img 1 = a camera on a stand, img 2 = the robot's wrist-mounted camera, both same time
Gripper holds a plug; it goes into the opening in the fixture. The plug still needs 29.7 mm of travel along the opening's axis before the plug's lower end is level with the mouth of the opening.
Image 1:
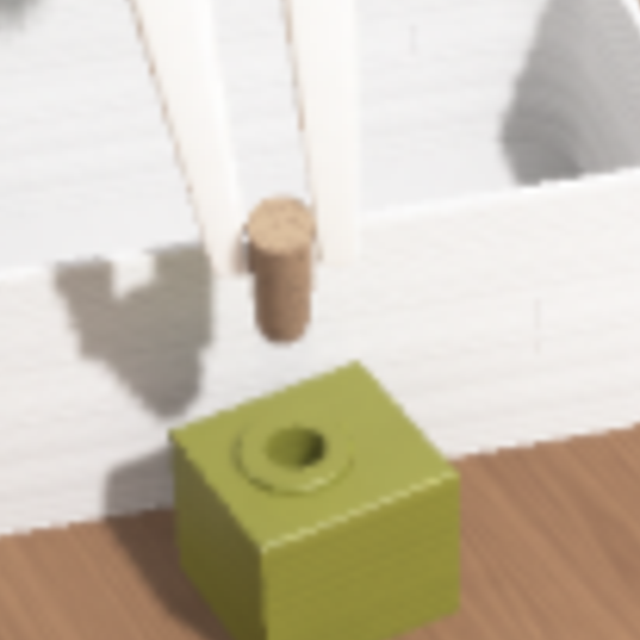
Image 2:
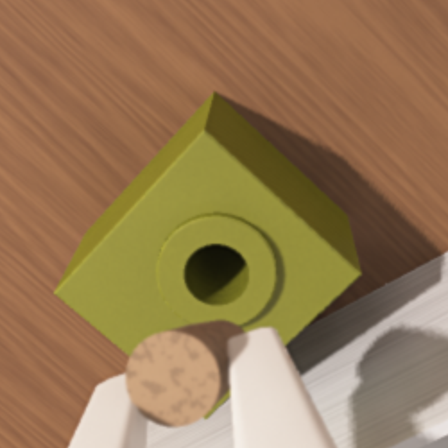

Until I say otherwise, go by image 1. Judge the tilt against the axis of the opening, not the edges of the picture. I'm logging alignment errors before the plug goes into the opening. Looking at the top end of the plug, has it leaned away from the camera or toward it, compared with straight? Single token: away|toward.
toward

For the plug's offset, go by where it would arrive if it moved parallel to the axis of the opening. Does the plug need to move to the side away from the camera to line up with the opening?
No

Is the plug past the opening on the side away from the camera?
Yes

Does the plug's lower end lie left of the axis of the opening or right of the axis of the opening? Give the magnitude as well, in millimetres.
left, 1.3 mm

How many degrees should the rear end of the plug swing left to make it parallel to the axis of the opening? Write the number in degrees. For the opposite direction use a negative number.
1.1

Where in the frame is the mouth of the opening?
(295, 447)

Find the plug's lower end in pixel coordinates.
(282, 322)

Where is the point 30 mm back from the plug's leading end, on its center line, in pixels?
(281, 237)

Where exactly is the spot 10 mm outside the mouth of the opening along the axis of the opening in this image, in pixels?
(293, 409)

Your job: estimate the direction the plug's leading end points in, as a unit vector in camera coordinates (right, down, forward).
[0.00, 0.52, 0.86]

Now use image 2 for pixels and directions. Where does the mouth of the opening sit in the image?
(216, 275)

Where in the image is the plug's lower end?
(220, 350)

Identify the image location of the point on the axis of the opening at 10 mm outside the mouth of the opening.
(213, 294)

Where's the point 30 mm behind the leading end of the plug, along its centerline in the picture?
(179, 375)

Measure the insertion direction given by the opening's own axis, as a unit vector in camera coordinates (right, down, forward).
[0.07, -0.41, 0.91]

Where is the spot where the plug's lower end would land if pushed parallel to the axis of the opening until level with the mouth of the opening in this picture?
(227, 285)

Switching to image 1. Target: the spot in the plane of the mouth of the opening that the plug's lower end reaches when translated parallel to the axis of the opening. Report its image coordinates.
(288, 439)

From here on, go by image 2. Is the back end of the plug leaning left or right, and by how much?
Left, 10.1°
